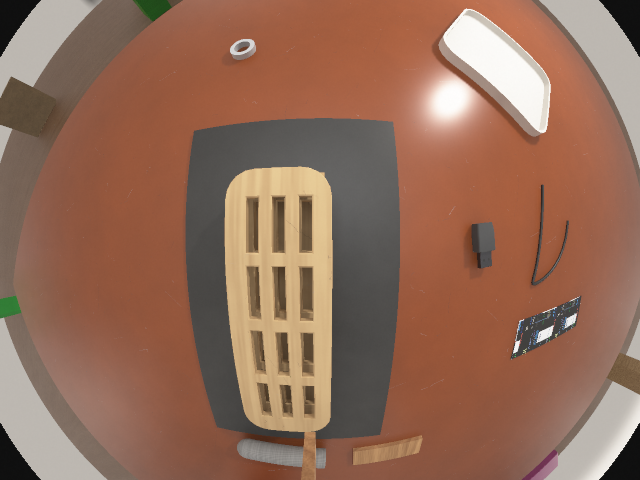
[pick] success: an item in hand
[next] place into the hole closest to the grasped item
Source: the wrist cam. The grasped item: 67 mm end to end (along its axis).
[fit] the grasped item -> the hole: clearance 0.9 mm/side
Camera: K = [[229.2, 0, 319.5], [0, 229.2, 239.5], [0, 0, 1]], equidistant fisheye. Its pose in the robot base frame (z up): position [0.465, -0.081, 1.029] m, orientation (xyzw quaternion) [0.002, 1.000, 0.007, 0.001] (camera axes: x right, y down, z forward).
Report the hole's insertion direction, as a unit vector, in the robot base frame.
[0.00, 0.00, -1.00]
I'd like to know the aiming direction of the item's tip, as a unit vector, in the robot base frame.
[0.00, 0.00, -1.00]
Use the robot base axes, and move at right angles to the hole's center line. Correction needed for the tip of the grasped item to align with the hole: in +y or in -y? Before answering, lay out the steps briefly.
Move right ≈ -2.4 mm, along [-1.00, 0.06, 0.00]
Move away from the camera ≈ -1.5 mm, along [0.06, 1.00, 0.00]
y: -2.4 × 0.06 + -1.5 × 1.0 = -1.6 mm
Final answer: -y
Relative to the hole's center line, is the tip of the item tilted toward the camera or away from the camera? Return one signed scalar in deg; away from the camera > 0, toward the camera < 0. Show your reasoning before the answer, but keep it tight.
If it were straight, the item would be seen about 53° from end-on
It's seen about 53° from end-on
Its rear end leans 53 - 53 = 0°
Final answer: 0
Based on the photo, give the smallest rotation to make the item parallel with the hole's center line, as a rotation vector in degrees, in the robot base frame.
[0, 0, 0]
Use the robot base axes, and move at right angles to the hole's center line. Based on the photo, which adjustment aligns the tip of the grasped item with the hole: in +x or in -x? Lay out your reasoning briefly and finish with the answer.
Move right ≈ -2.4 mm, along [-1.00, 0.06, 0.00]
Move away from the camera ≈ -1.5 mm, along [0.06, 1.00, 0.00]
x: -2.4 × -1.0 + -1.5 × 0.06 = 2.3 mm
Final answer: +x
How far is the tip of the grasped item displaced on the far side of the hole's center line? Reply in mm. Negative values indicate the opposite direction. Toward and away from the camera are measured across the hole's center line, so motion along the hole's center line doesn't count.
1.5
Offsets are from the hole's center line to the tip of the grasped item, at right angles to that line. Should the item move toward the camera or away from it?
toward
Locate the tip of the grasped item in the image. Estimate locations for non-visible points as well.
[310, 447]
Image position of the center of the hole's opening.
[308, 403]
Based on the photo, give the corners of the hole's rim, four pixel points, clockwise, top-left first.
[302, 386], [313, 386], [314, 418], [304, 418]
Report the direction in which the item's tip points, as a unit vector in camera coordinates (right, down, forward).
[0.00, -0.01, 1.00]
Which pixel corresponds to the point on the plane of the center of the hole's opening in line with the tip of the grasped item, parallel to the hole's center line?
[312, 405]
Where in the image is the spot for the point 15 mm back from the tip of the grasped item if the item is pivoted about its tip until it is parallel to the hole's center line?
[309, 470]
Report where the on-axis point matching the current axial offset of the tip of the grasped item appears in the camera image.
[305, 445]
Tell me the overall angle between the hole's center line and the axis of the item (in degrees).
0°
